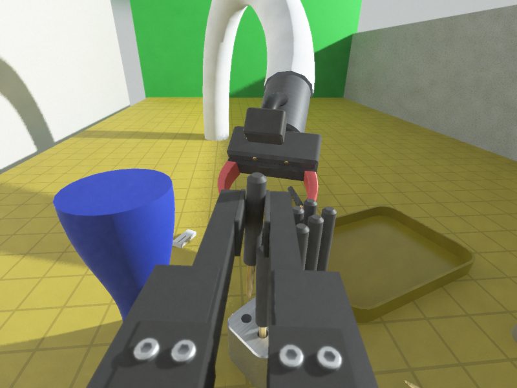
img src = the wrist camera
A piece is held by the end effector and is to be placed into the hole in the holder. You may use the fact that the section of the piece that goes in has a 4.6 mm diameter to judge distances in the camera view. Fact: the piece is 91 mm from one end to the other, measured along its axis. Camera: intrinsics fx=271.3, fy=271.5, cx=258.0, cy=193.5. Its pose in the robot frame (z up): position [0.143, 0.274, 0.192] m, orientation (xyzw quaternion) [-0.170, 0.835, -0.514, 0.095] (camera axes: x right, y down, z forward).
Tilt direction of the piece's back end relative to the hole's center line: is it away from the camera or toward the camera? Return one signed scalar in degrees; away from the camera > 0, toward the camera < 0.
-4
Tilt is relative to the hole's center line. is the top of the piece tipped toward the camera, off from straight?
yes
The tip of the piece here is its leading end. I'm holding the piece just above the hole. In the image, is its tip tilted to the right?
No
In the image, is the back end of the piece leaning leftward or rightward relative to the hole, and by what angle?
Rightward, 3°
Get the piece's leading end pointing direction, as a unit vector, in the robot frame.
[0.07, -0.05, -1.00]
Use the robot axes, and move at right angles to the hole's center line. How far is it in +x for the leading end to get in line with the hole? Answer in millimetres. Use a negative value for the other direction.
0.9
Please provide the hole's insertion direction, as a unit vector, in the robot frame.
[0.00, 0.00, -1.00]
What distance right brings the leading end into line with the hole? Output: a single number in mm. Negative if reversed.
-1.6
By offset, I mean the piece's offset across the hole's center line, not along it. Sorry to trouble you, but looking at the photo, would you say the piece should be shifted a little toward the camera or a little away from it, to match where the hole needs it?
toward
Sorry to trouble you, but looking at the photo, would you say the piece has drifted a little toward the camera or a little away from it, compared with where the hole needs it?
away
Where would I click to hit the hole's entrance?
(246, 318)
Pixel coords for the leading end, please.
(248, 299)
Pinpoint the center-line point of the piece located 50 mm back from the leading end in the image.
(252, 240)
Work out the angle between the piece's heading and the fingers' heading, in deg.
84°
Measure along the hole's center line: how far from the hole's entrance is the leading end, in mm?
16.6 mm
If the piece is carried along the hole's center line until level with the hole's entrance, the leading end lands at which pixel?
(248, 316)
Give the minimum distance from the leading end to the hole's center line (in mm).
2.1 mm
